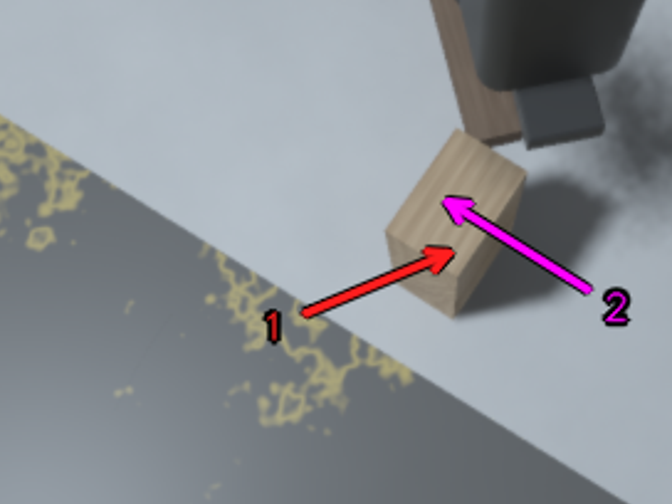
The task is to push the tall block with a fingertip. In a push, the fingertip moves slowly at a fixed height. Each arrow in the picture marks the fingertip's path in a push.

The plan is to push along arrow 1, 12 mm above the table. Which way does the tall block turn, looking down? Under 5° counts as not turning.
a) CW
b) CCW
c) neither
c
